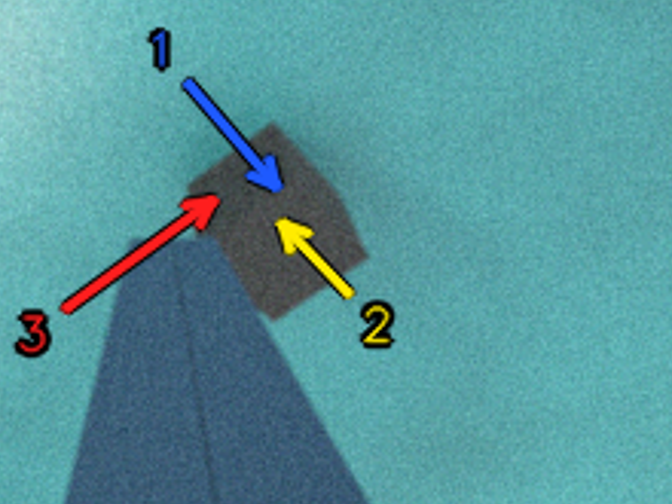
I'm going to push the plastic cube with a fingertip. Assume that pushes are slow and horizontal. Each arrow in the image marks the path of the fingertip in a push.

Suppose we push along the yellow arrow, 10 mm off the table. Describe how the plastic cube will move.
It slides along with almost no turn.
